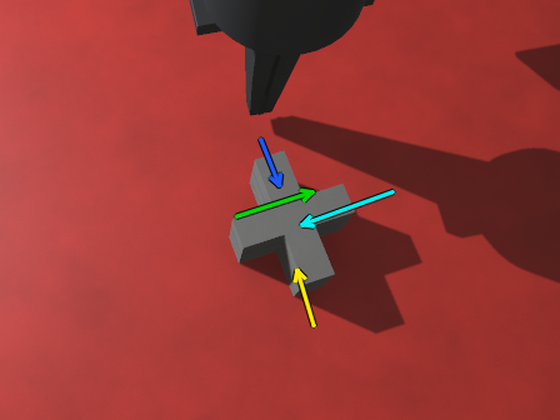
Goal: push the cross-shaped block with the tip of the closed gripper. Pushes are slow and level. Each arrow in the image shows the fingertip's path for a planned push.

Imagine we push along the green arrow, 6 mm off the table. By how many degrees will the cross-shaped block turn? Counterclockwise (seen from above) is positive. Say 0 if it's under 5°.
-43
